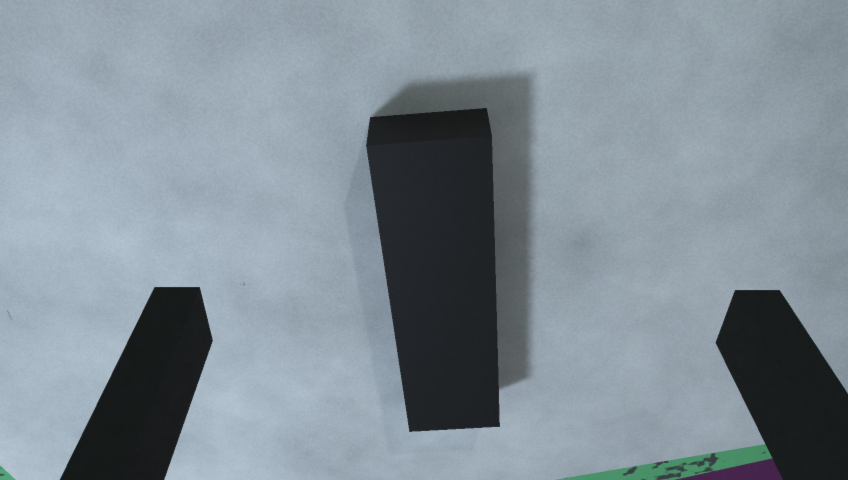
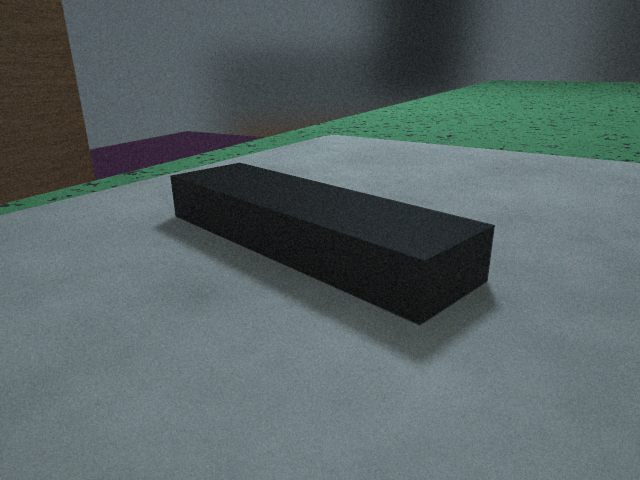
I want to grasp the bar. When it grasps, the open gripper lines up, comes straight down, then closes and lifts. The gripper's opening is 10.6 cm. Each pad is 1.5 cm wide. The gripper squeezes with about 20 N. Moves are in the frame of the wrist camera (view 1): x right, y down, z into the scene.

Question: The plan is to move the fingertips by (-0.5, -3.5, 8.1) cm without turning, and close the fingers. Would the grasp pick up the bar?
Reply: Yes

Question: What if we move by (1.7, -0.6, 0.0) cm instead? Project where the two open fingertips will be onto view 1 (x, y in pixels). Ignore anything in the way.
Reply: (290, 278) and (802, 280)

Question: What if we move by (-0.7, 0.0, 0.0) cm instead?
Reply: (173, 308) and (686, 311)

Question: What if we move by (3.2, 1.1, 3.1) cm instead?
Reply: (376, 340) and (795, 342)

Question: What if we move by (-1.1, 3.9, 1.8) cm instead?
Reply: (186, 469) and (641, 470)

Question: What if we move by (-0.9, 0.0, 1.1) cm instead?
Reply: (185, 303) and (659, 305)

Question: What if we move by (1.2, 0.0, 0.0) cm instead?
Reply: (267, 308) and (779, 311)
